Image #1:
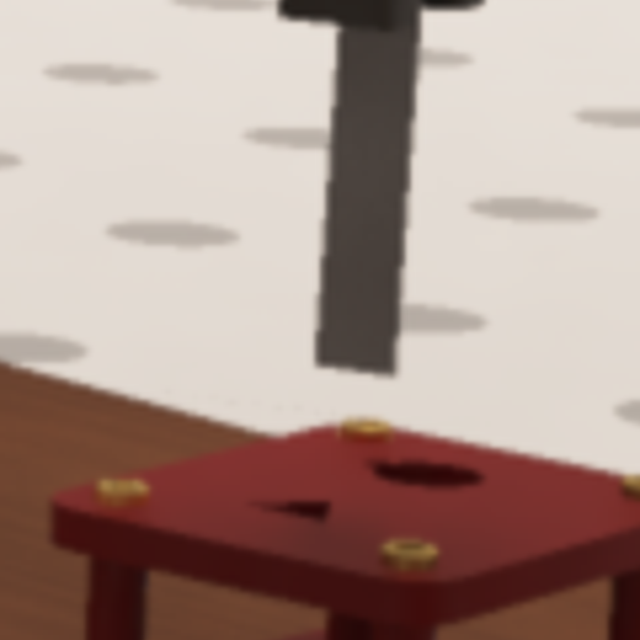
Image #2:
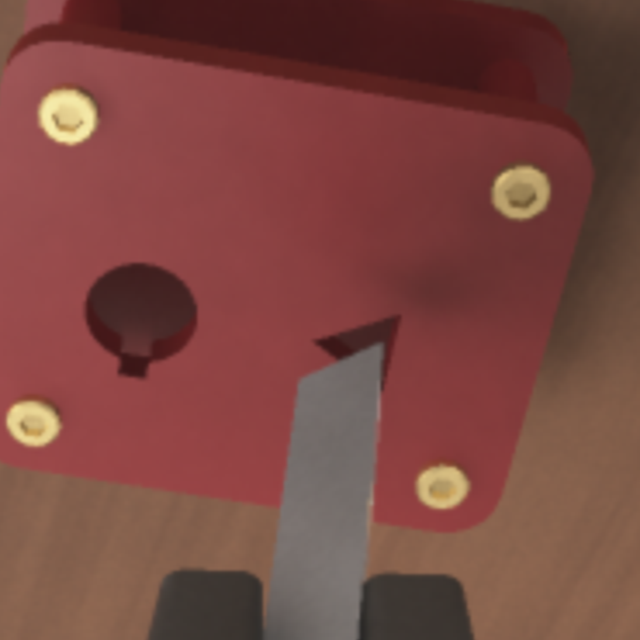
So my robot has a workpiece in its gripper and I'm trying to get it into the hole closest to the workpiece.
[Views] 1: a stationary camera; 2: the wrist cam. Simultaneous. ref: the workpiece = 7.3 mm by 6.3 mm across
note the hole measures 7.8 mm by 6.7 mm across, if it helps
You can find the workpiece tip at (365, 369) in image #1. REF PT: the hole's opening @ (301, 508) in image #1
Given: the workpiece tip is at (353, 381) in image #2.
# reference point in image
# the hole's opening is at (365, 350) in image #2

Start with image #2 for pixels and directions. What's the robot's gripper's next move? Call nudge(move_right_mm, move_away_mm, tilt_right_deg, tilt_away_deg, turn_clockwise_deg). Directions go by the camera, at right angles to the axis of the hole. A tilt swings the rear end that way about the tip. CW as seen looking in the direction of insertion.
nudge(1.0, 4.5, 3, 0, 9)
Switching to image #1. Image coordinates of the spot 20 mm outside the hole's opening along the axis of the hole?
(314, 271)
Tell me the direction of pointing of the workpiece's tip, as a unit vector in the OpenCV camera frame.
[-0.05, 0.99, 0.13]
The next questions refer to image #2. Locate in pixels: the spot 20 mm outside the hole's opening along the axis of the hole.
(367, 488)
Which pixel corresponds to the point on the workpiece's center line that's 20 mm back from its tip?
(337, 536)
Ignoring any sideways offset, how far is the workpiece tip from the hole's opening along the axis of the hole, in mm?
12.2 mm
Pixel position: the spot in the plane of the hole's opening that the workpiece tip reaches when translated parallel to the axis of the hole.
(353, 301)
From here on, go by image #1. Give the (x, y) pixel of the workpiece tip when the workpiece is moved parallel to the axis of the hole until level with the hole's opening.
(357, 514)
